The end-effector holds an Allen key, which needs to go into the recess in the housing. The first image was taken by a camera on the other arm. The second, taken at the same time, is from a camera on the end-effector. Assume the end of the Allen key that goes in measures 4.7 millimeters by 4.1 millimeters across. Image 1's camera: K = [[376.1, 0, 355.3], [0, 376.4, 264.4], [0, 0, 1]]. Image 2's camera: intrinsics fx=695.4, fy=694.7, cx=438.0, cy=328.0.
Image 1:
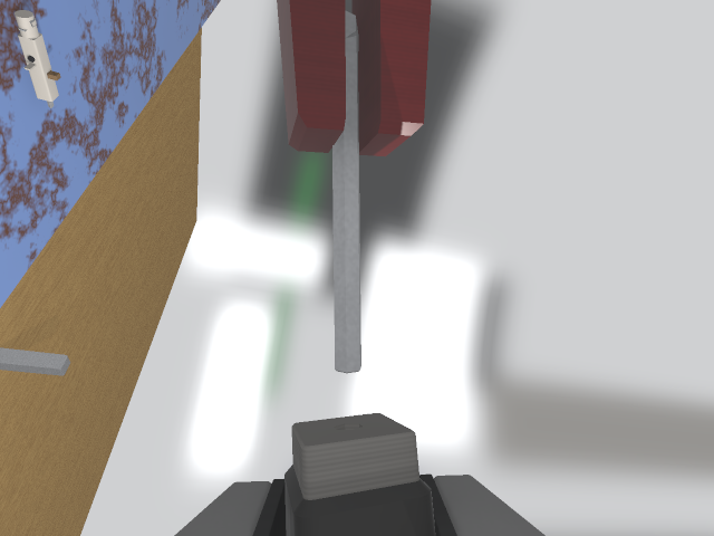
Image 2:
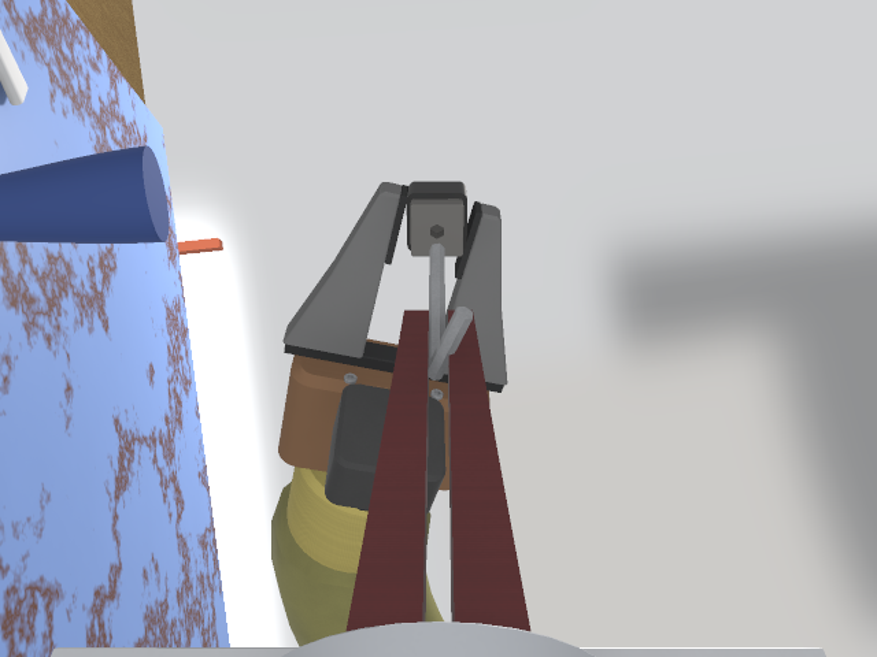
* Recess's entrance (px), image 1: (348, 426)
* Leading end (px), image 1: (348, 369)
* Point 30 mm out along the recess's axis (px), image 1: (337, 249)
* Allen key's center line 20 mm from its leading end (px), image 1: (346, 247)
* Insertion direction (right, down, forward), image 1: [0.07, 0.98, -0.20]
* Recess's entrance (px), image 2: (436, 231)
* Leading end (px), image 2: (437, 248)
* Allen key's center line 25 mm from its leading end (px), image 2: (436, 297)
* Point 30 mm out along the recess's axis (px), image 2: (436, 266)
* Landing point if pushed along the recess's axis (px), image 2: (437, 238)
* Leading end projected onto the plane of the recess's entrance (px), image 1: (352, 429)

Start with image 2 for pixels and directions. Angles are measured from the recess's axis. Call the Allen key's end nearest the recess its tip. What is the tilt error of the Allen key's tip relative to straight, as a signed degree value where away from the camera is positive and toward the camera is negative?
-13°

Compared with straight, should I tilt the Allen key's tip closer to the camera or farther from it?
Farther from the camera.

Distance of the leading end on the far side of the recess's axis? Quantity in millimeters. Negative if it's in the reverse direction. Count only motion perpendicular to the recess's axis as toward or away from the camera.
+2.4

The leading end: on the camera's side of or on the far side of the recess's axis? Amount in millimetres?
Far side, 2.4 mm

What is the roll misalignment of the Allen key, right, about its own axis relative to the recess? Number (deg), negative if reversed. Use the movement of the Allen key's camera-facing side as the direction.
+21

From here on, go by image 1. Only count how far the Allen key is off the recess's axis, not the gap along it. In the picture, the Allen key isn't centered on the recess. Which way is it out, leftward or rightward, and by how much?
Rightward, 0.6 mm

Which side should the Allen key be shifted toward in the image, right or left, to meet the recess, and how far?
Left, 0.6 mm
